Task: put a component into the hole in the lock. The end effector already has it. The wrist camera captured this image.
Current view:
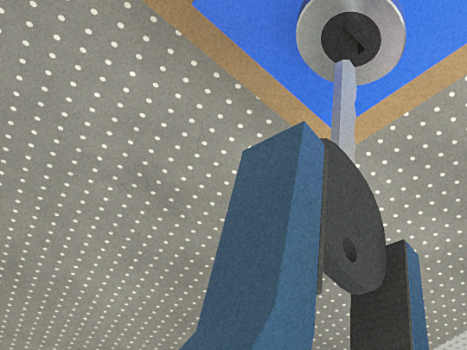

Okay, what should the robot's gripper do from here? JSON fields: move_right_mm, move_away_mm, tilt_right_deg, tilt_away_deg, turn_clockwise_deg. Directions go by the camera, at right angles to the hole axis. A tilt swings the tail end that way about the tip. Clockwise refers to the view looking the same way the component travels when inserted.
{"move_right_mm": 0.4, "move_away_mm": -0.4, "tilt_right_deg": 0, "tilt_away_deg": 0, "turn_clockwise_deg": -10}
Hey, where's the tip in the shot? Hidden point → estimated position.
[348, 65]
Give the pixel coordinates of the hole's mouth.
[351, 40]
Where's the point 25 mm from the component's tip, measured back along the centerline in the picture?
[345, 150]
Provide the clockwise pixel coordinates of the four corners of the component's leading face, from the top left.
[341, 63], [349, 59], [354, 67], [347, 71]
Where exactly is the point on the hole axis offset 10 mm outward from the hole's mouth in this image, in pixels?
[350, 69]
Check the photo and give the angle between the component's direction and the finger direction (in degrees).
1
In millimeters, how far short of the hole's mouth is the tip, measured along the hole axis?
8.4 mm
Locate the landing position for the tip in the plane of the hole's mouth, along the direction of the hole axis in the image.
[348, 42]
